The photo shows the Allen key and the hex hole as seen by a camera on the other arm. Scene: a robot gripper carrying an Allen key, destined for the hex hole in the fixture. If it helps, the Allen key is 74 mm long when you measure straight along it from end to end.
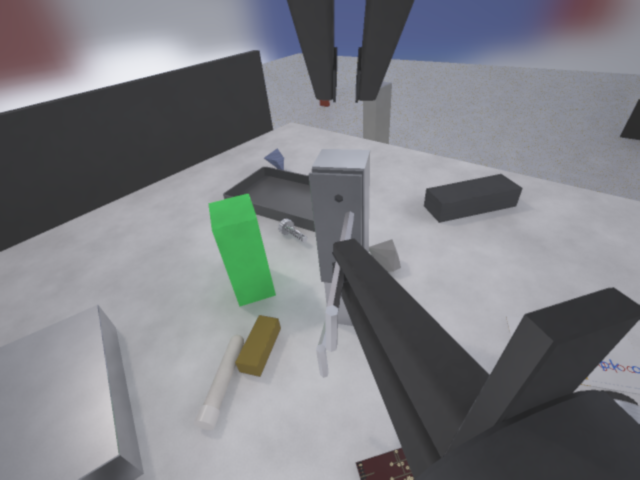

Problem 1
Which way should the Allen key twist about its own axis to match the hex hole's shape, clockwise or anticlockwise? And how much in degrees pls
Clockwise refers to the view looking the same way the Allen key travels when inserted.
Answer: Unclear from this view: somewhere between 15° clockwise and 15° anticlockwise. I'd look again from closer, or from another side.
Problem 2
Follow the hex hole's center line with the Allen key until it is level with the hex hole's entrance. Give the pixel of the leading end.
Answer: (352, 206)
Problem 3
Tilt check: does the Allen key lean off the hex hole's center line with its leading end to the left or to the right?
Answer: left
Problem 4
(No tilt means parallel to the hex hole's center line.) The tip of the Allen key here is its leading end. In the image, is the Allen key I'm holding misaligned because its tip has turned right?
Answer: No
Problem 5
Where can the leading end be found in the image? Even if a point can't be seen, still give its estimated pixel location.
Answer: (349, 214)
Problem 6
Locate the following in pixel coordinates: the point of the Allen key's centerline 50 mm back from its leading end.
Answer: (338, 277)
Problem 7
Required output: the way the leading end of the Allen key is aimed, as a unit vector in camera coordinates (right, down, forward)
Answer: [0.17, -0.65, 0.74]
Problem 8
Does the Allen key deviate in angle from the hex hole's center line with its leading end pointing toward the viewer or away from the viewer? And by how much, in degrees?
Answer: 0°
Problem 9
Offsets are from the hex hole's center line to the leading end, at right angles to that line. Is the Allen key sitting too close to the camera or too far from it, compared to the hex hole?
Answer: Too far
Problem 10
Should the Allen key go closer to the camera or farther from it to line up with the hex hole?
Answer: Closer
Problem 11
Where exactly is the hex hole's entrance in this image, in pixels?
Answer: (338, 198)
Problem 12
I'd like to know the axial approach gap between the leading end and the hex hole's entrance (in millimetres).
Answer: 9.4 mm
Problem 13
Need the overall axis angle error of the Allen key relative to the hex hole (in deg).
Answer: 4°
